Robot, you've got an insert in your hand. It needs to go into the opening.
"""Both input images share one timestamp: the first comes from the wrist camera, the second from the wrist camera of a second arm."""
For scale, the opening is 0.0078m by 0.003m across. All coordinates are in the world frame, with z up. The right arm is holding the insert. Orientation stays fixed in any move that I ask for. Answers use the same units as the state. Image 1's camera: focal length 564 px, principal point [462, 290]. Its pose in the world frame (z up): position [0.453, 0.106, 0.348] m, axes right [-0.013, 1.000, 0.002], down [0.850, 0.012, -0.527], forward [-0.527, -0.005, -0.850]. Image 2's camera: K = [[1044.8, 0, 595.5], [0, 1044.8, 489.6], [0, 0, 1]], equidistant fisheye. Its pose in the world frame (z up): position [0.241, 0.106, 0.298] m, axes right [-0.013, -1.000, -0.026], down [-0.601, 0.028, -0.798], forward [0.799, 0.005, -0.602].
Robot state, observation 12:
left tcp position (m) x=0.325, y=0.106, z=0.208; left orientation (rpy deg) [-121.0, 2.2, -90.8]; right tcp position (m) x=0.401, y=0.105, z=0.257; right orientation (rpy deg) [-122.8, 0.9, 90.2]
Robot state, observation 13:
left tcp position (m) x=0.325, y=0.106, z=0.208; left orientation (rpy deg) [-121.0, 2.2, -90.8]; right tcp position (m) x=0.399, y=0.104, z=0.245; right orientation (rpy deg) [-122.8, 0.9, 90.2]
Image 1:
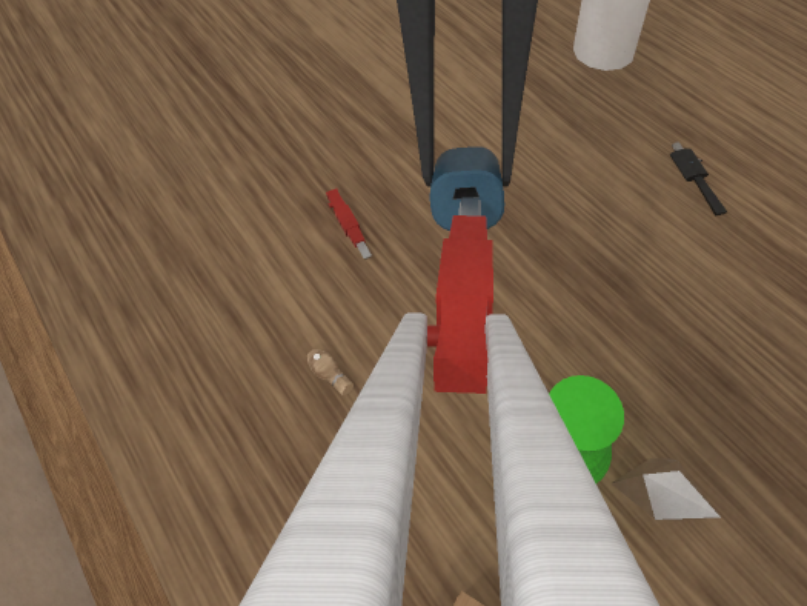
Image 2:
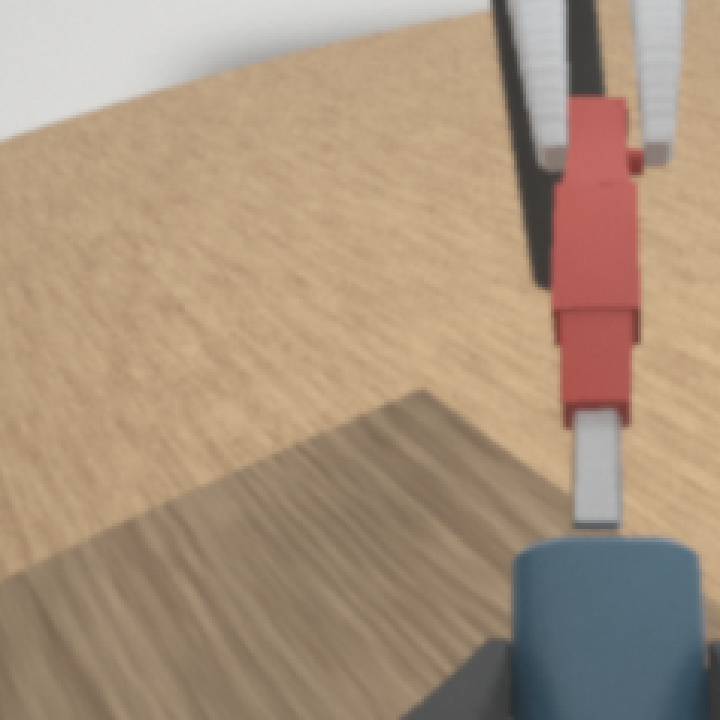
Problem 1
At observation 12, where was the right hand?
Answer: x=0.401, y=0.105, z=0.257
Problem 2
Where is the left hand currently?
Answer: x=0.325, y=0.106, z=0.208
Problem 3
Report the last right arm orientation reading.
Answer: [-122.8, 0.9, 90.2]
